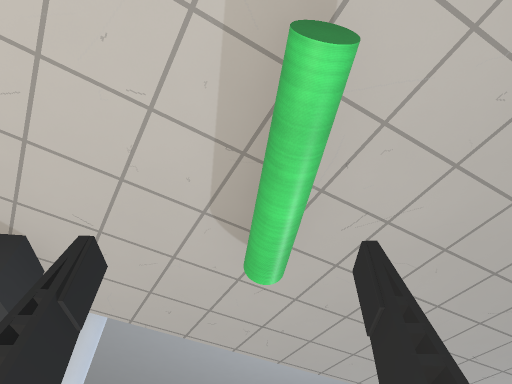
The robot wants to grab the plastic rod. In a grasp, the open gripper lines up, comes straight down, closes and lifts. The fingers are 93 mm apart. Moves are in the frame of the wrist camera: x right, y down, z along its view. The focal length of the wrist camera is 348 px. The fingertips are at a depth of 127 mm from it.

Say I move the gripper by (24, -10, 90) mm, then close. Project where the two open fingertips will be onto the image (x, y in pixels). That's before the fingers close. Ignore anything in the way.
(203, 211) and (353, 213)

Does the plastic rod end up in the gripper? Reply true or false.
true

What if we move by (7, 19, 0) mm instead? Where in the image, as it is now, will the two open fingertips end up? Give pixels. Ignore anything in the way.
(121, 304) and (376, 309)

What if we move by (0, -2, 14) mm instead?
(117, 241) and (346, 245)

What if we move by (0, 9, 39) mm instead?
(137, 257) and (332, 261)
